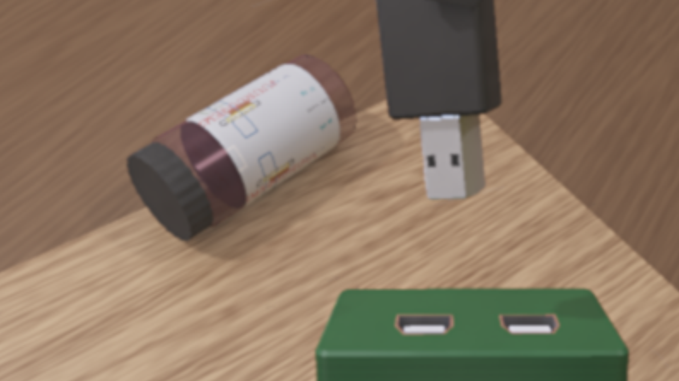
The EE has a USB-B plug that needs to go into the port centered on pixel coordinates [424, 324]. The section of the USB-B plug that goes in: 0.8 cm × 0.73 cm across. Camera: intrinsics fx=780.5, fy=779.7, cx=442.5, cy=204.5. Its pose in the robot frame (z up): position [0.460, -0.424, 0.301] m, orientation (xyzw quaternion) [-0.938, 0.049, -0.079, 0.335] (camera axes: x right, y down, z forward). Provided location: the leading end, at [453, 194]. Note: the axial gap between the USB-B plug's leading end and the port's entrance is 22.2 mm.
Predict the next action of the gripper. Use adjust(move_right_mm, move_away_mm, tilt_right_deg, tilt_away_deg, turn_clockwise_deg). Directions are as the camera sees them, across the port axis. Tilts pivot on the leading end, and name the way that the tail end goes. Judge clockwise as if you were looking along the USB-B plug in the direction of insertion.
adjust(-4.7, 5.2, 5, 1, -17)
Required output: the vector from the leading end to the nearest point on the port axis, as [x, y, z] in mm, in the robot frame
[-3.7, 4.6, -3.8]
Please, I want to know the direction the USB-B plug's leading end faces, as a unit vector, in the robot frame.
[0.09, -0.63, -0.77]
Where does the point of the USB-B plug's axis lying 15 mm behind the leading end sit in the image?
[444, 92]
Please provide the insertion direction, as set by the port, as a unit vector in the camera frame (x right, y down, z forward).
[0.00, 0.98, 0.20]
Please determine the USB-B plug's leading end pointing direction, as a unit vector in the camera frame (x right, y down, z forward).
[0.09, 0.97, 0.21]
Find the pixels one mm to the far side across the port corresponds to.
2.2
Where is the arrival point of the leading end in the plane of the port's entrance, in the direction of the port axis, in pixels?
[453, 335]
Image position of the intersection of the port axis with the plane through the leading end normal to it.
[423, 188]
